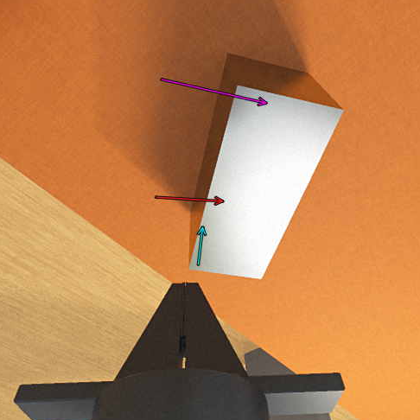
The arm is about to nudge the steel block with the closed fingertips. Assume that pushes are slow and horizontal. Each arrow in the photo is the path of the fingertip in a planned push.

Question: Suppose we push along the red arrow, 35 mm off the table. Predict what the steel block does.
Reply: It slides, and turns counterclockwise by about 25° (seen from above).
